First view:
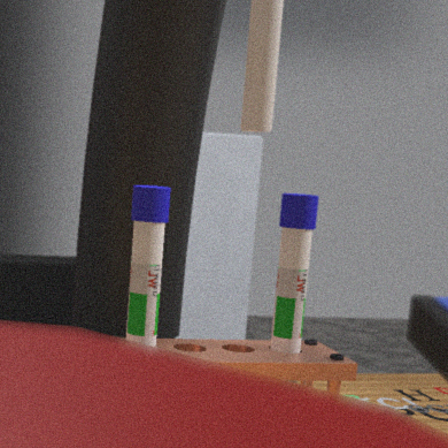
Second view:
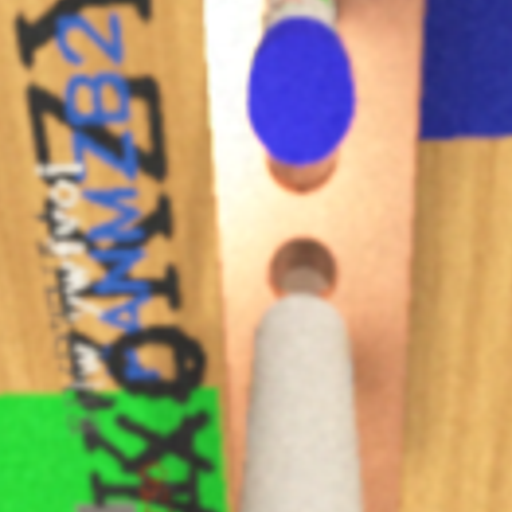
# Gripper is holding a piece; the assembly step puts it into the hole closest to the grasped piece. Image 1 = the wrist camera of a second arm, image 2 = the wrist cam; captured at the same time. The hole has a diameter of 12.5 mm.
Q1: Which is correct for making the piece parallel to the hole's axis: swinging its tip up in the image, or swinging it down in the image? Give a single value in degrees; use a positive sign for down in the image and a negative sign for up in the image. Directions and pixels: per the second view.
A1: 0
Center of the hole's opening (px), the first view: (238, 348)
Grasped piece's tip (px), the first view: (255, 131)
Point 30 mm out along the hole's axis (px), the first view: (245, 269)
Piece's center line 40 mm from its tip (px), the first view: (266, 16)
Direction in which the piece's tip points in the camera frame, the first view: [-0.06, 0.99, 0.15]
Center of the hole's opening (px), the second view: (301, 153)
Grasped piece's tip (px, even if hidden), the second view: (300, 342)
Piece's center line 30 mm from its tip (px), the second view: (301, 460)
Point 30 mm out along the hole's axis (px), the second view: (301, 207)
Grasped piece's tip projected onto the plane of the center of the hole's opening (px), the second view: (299, 156)
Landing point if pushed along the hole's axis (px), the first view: (236, 348)
